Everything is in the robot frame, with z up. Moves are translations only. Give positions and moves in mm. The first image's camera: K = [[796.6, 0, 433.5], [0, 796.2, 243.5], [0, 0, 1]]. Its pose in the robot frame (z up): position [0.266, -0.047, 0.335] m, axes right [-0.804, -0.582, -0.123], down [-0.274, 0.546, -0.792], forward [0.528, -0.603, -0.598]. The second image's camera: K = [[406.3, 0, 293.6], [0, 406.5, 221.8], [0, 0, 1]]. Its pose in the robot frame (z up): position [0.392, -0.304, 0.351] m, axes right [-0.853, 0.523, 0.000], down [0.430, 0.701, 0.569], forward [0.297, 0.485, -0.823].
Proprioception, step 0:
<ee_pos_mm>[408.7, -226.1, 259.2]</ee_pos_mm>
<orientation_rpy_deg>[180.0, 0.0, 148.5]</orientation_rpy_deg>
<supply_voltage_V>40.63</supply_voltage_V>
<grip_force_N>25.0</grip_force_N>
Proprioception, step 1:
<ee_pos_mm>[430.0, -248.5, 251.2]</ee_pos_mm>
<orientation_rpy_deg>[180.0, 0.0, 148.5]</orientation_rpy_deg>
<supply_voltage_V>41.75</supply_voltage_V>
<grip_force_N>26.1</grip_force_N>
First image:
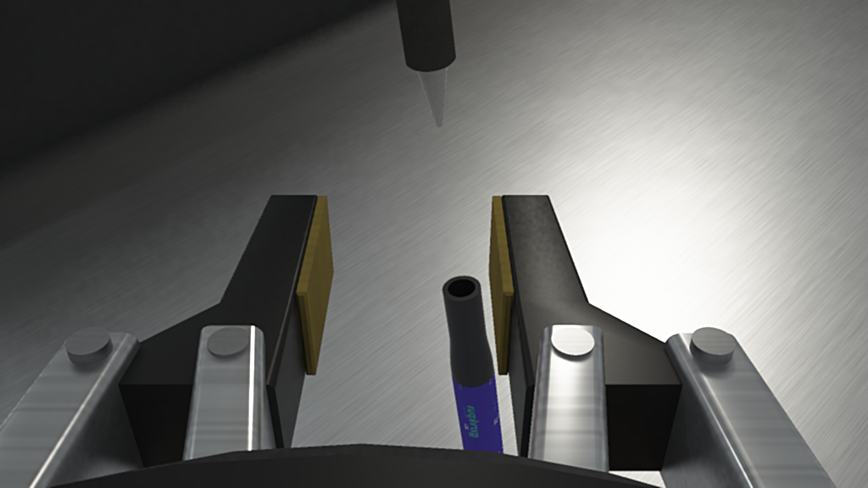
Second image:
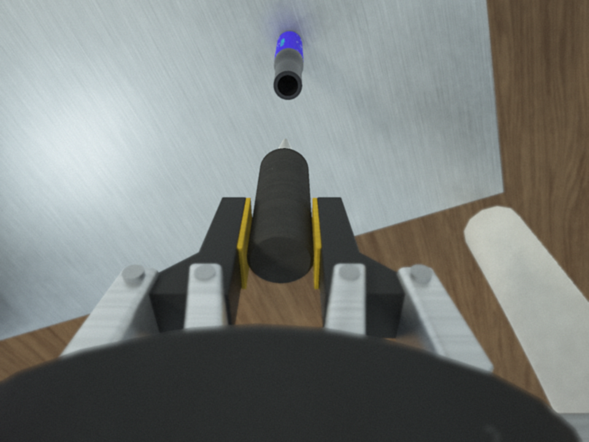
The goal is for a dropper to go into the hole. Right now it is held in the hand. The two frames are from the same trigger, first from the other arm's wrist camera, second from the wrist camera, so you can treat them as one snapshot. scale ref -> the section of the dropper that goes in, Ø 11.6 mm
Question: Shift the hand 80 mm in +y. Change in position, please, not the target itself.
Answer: [0.0, 80.0, 0.0]
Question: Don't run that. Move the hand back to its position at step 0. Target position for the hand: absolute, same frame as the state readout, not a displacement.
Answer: [408.7, -226.1, 259.2]
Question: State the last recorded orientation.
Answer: [180.0, 0.0, 148.5]
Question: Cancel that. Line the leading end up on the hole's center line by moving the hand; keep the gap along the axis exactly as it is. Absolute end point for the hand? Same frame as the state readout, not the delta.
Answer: [430.1, -248.5, 251.2]
